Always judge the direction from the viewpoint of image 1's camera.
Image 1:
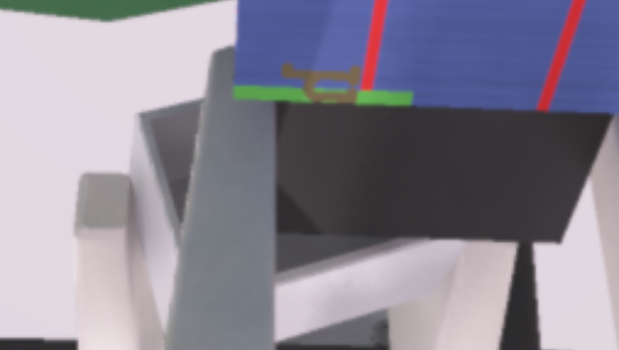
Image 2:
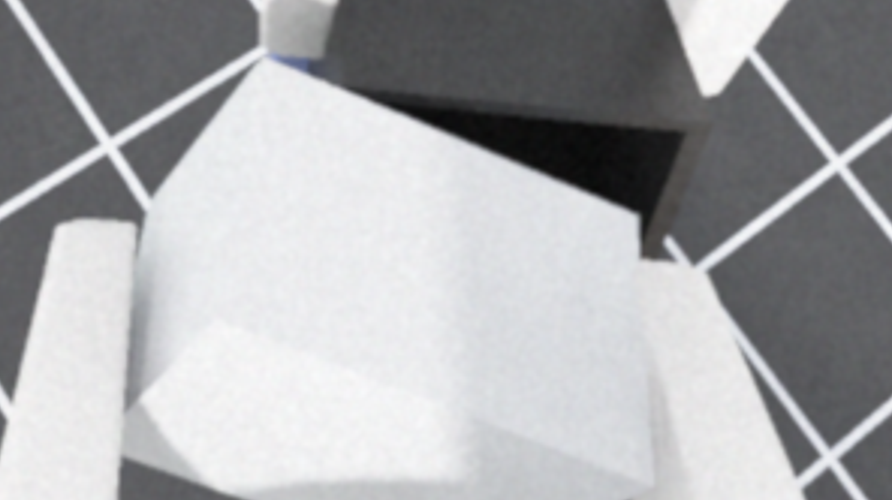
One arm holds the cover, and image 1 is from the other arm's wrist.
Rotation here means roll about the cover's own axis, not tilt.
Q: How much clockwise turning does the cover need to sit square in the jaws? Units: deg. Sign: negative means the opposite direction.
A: 19
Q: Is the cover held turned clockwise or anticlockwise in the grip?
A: Anticlockwise
